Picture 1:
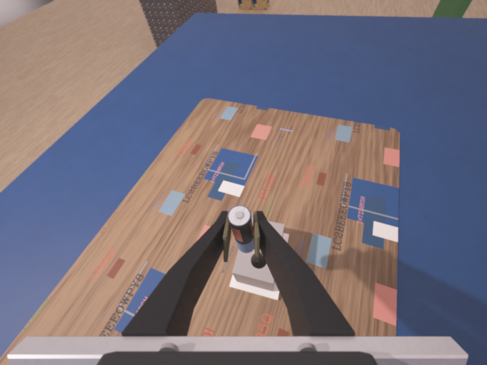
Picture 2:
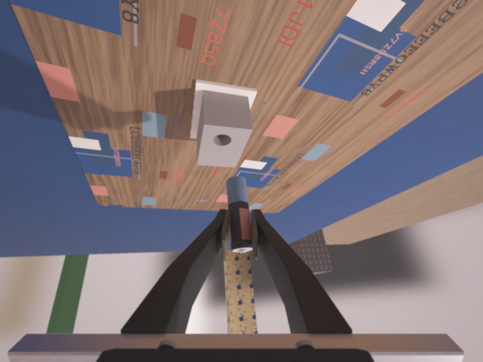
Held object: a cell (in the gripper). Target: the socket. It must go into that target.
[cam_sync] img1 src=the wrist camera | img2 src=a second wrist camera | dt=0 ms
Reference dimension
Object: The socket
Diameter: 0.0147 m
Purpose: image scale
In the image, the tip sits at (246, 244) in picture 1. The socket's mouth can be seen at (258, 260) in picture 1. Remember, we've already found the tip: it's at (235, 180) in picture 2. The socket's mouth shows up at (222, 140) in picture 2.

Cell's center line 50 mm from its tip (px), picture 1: (239, 215)
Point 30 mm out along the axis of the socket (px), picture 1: (257, 248)
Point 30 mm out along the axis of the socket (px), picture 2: (224, 173)
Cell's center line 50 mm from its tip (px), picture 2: (242, 250)
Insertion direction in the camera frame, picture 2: [-0.09, -0.89, 0.45]
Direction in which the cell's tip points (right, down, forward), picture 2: [-0.10, -0.88, 0.46]
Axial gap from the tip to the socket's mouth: 36.0 mm
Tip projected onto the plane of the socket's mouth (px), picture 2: (232, 141)
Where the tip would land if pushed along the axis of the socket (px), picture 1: (249, 258)

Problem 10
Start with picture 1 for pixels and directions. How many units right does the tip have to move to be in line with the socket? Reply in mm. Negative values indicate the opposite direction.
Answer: 7.7

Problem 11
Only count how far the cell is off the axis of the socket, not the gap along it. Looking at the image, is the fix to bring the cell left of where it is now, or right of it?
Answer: The fix is to bring it right.

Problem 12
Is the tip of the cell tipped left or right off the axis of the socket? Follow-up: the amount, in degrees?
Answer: 0 degrees

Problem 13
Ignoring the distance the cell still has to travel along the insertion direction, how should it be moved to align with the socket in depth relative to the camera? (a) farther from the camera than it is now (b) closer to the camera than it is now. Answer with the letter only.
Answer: b

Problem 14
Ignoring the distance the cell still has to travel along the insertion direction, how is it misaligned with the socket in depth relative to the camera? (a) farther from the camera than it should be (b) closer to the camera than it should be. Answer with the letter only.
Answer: a
